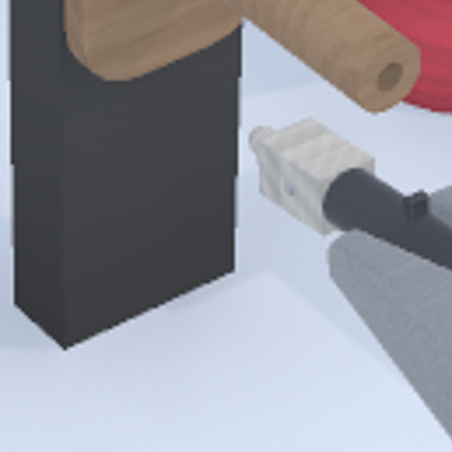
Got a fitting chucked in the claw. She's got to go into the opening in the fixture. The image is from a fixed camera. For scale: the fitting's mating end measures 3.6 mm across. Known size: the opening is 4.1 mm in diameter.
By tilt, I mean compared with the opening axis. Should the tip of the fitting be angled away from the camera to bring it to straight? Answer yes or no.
no
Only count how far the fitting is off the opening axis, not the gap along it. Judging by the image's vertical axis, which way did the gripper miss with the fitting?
Down
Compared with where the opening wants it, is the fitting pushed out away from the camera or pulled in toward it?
Pulled in
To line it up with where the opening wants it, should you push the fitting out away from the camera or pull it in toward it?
Push out
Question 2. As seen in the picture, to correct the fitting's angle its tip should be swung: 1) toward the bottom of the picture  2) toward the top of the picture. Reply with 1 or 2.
2
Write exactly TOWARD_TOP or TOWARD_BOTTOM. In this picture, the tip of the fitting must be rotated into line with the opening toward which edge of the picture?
TOWARD_TOP
